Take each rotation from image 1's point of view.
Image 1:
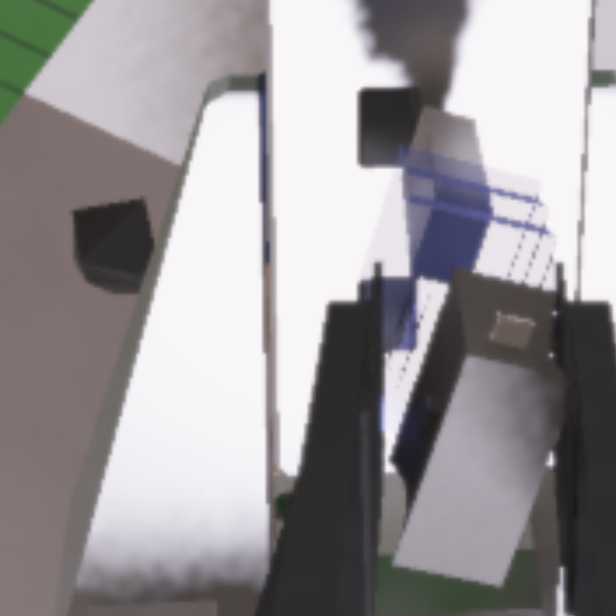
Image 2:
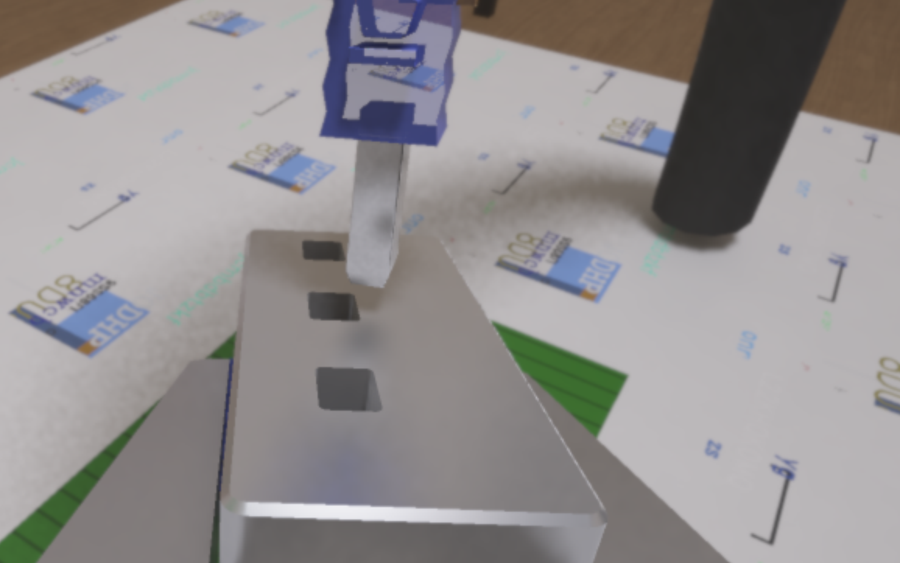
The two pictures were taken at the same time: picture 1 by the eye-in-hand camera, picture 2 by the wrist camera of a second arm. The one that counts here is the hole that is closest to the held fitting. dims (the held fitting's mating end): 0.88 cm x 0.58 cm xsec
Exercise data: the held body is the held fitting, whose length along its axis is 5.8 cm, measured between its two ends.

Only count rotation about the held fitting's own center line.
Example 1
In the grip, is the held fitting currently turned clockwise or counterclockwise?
clockwise
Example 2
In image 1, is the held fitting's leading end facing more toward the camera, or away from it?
away
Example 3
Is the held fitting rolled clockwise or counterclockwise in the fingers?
clockwise
